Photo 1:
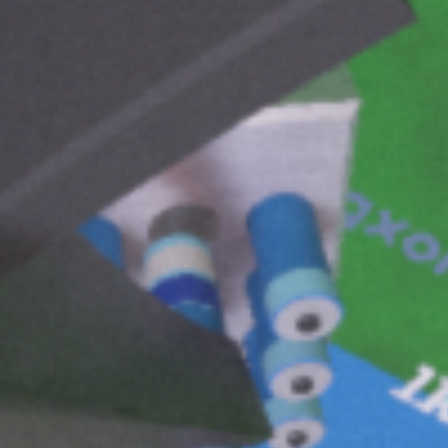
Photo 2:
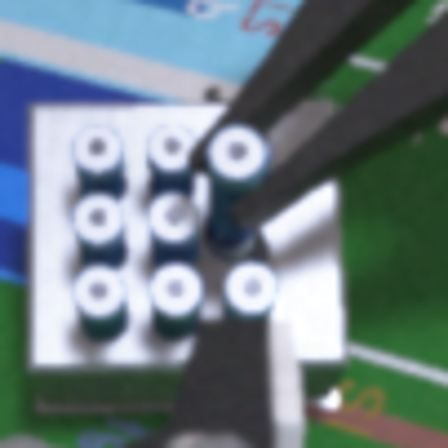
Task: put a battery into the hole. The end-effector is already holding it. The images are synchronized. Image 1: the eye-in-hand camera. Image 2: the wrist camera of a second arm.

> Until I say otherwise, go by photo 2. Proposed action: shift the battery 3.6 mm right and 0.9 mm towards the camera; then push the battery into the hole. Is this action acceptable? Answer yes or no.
No. Tilt the battery's back end 2 degrees towards the camera, pivoting on its tip. Then make that move, and guide it straight in.
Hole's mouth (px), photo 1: [184, 229]
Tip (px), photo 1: [177, 257]
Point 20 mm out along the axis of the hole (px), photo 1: [202, 328]
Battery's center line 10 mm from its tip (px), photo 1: [183, 306]
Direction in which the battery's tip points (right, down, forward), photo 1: [-0.19, -0.83, 0.52]
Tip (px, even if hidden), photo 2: [228, 238]
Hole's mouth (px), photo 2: [244, 248]
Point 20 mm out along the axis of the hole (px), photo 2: [249, 217]
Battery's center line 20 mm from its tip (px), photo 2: [232, 202]
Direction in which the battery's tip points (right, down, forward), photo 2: [-0.04, 0.29, 0.96]
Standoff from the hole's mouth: 2.6 mm
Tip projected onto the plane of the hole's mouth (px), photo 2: [228, 242]
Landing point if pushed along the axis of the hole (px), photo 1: [175, 245]
